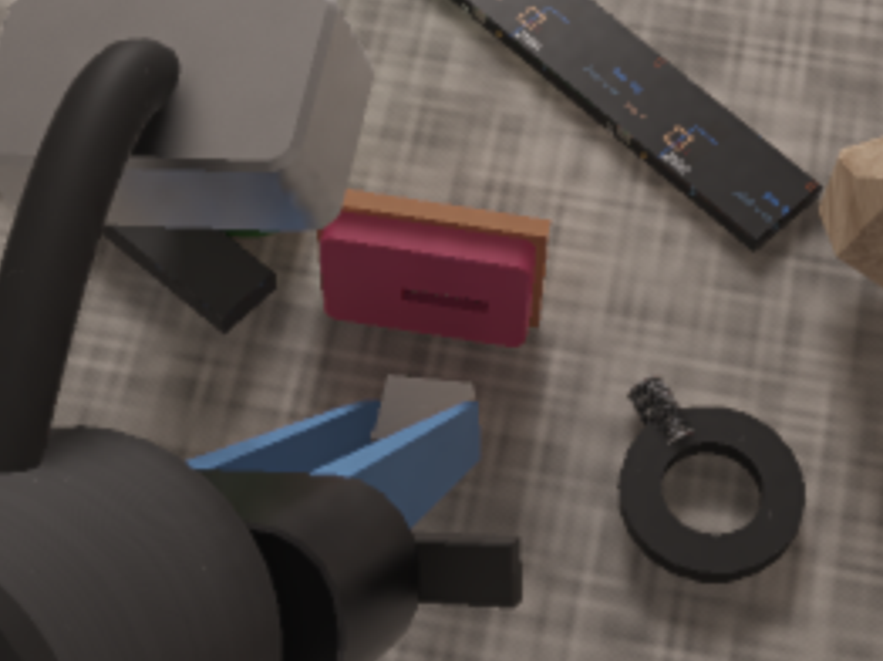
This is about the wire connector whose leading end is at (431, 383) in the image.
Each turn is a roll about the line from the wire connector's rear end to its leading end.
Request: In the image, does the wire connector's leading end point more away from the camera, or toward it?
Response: away
